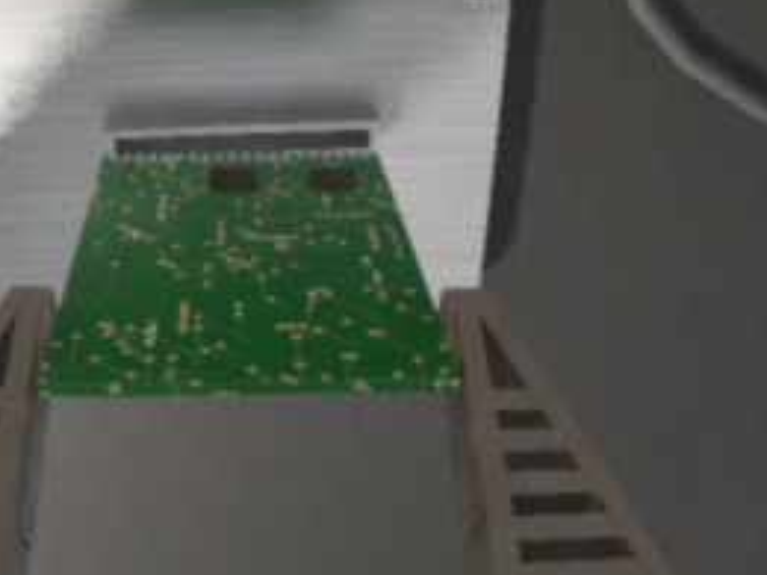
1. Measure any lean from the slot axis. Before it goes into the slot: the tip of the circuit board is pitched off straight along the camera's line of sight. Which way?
Away from the lens

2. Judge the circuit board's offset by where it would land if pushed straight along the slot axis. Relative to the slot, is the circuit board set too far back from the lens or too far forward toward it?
Too far forward toward the lens, 8.2 mm.

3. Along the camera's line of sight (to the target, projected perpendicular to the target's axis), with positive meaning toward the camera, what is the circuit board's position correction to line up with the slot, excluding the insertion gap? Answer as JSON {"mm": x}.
{"mm": -8.2}
